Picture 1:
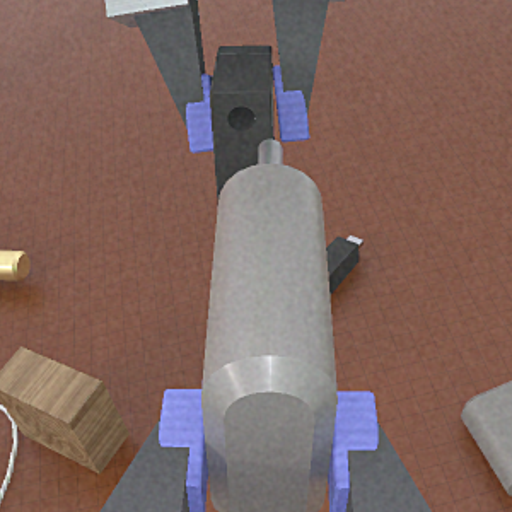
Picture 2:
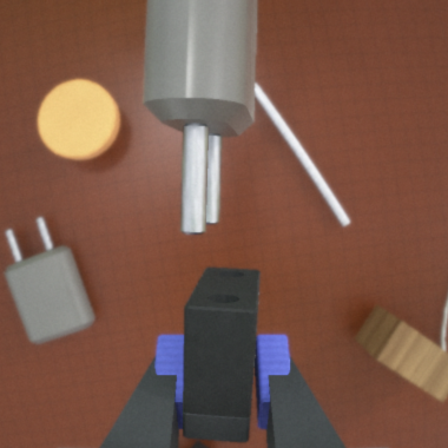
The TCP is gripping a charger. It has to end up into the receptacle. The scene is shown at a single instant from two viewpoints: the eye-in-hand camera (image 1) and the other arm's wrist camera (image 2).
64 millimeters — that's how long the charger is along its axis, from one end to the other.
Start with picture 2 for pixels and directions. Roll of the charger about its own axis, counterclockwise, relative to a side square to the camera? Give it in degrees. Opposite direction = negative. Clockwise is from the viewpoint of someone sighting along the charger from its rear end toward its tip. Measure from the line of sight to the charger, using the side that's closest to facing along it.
-9
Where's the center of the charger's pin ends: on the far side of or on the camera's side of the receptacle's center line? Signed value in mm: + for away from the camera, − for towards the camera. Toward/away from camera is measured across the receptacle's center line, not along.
1.1
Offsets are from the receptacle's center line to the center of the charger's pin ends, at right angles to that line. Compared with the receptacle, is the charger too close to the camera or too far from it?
Too far
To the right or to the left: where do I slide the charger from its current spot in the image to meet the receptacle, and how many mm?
To the right, 5.3 mm
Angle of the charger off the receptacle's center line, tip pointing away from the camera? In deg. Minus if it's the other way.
-2
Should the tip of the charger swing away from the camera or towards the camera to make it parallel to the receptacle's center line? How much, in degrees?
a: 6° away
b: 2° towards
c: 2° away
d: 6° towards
c
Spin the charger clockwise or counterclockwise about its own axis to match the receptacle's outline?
counterclockwise
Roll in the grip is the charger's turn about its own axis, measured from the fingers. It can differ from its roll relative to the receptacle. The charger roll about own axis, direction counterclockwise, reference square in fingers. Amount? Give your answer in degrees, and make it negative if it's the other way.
0
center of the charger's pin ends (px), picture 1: (269, 189)
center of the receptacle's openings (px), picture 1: (243, 160)
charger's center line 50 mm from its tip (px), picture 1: (269, 392)
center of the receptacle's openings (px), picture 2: (227, 285)
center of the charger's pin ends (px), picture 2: (201, 228)
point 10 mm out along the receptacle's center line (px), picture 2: (229, 232)
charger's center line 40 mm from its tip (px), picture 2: (208, 19)
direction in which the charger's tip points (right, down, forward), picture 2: [-0.03, 0.96, 0.27]
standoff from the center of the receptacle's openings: 10.5 mm
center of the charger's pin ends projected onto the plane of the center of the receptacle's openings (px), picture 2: (199, 282)
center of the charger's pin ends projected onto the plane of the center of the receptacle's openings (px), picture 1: (270, 162)
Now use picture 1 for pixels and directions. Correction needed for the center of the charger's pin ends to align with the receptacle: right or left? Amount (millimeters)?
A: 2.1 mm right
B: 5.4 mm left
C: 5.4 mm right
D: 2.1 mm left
B
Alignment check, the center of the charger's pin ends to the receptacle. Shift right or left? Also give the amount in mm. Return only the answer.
left, 5.4 mm
